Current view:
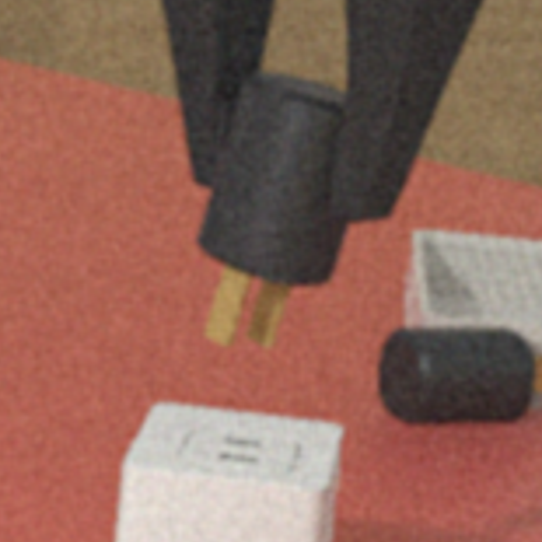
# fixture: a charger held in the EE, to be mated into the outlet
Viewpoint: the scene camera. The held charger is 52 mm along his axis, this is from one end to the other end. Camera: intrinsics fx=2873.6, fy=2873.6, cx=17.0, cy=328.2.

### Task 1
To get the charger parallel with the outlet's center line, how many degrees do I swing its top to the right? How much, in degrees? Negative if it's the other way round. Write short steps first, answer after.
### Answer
Bottom at (238, 342)
50 mm back along its center line: (314, 99)
If it were straight, that would be at (264, 89)
The difference has a component of 50.7 px to the right
At about 5.22 px/mm, that's 50.7 / 5.22 = 9.7 mm
Its top leans asin(9.7 / 50) = 11° that way, so its bottom points to the left
=> -11
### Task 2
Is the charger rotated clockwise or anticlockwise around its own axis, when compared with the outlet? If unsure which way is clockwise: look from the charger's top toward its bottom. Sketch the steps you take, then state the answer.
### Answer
Across its bottom, its midline runs from (226, 336) to (250, 347)
Matched to the outlet, that would run from (223, 337) to (253, 346)
So it's rolled about 36° clockwise
=> Clockwise
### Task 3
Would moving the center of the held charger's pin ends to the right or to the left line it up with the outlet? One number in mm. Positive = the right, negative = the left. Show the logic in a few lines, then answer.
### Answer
Bottom at (238, 342), outlet at (241, 450)
Gap along the axis ≈ 22.8 mm
Pushed straight in, it lands at (227, 453)
Its miss has a component of 13.5 px to the left
Scale that way ≈ 5.05 px/mm
Offset = 13.5 / 5.05 = 2.7 mm
=> 2.7
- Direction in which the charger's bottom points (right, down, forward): [-0.27, 0.93, 0.23]
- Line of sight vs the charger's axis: 78°
